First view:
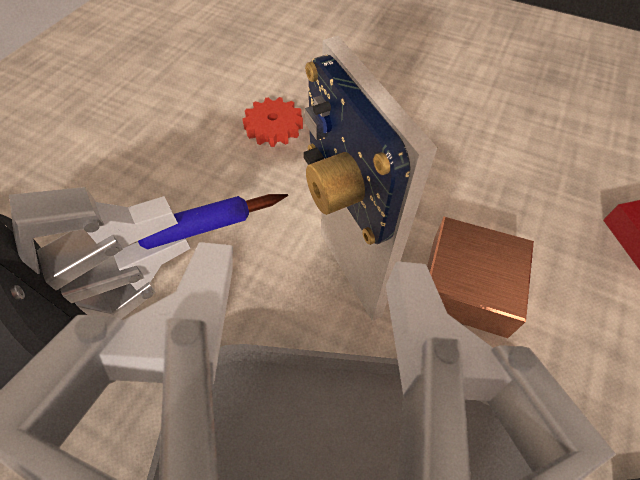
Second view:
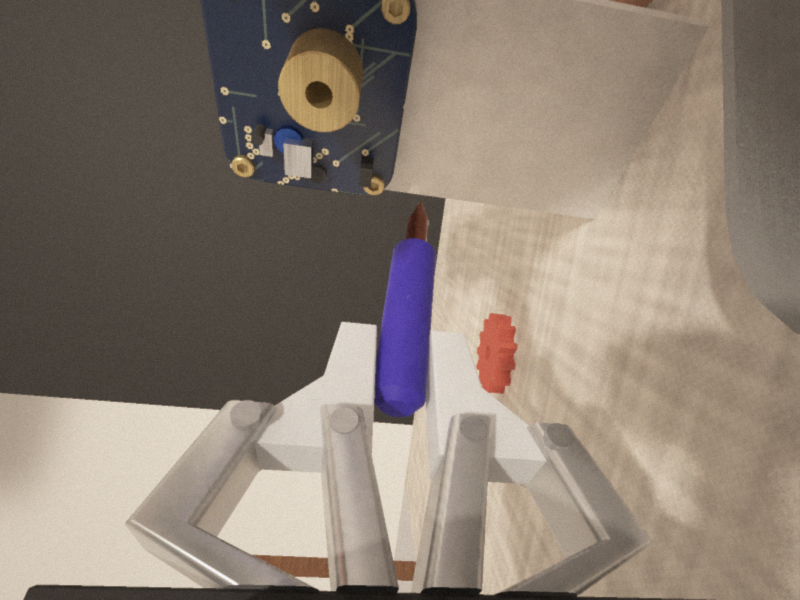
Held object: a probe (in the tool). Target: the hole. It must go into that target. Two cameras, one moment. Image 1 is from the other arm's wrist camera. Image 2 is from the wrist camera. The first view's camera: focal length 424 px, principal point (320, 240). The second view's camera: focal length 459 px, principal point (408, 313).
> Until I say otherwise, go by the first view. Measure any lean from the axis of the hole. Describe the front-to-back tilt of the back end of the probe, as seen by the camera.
Leaning toward the camera

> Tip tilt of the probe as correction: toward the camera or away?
As correction, the tip should be tilted 3° toward the camera.
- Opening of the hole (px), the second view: (319, 95)
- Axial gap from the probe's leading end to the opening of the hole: 2 mm
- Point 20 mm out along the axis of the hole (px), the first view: (262, 211)

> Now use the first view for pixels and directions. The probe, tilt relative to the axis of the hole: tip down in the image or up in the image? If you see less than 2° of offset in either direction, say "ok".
Down

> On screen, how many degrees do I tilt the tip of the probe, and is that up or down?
4°, up
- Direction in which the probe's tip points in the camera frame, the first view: [0.91, -0.30, 0.29]

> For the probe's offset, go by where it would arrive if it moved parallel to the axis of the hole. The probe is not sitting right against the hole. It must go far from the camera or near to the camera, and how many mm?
Near to the camera, by 36 mm.

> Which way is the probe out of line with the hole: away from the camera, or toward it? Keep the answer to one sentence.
It is out of line away from the camera.
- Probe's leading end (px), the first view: (288, 195)
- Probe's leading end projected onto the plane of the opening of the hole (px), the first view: (292, 193)
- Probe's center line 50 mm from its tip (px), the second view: (402, 356)
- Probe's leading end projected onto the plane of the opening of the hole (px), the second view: (420, 197)
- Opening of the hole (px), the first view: (316, 190)
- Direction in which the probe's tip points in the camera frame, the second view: [0.09, -0.77, 0.63]
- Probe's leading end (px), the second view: (420, 202)
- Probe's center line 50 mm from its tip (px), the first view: (168, 229)
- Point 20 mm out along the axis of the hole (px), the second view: (306, 140)
